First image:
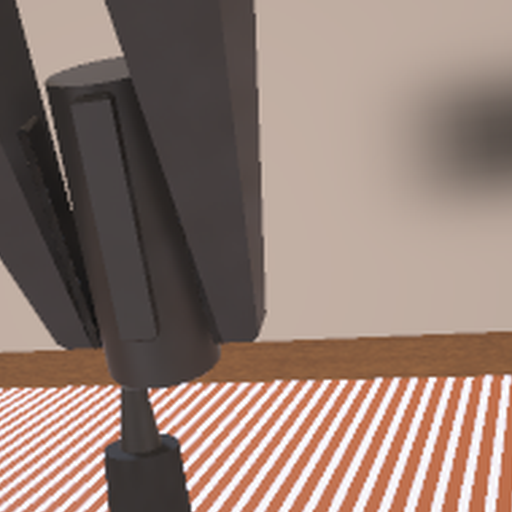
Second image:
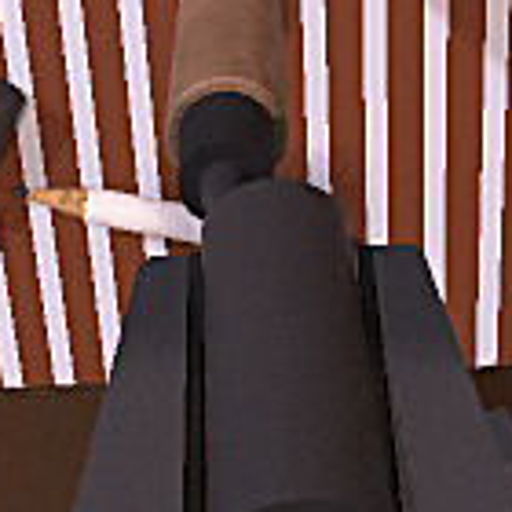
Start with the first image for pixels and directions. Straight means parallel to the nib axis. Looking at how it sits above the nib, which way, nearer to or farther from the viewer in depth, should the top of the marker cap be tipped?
Away from the viewer
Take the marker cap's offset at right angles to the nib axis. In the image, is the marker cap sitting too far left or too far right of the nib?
Right
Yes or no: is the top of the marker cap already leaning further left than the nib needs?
yes
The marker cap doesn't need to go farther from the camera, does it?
Yes, it does.
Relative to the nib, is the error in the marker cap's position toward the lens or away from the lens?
Toward the lens
